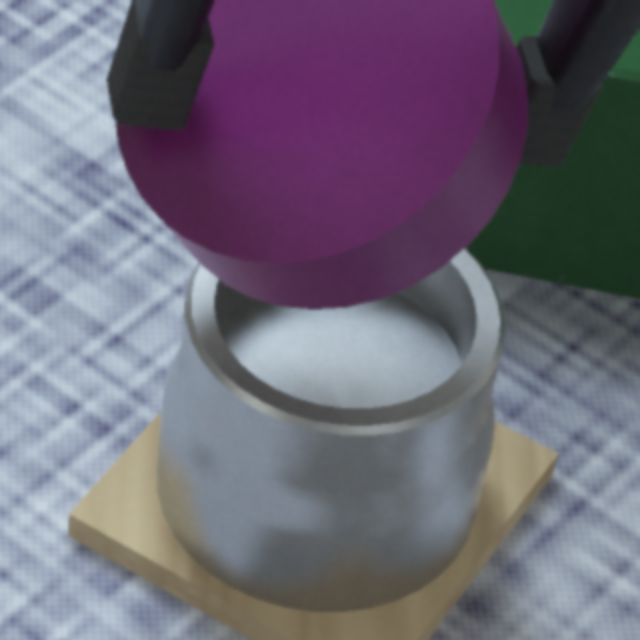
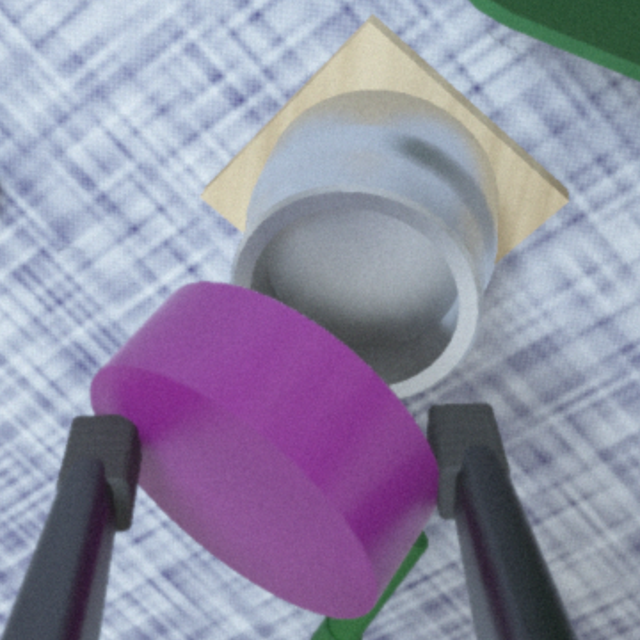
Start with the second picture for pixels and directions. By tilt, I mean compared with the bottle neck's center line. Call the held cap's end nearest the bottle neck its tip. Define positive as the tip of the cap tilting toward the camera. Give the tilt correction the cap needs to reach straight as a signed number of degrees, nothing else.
-24
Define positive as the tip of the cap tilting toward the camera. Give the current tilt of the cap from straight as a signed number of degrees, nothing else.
24
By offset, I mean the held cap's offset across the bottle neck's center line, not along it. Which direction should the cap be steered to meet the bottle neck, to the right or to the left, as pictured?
It should be steered to the right.
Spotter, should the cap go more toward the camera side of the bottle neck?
No
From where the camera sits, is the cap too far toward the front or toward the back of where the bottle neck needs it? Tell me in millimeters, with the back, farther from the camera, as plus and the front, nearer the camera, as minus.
-1.0 mm
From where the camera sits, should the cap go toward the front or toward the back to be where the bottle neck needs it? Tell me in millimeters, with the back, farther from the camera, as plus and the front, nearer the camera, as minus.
+1.0 mm
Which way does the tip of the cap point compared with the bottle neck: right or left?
Right
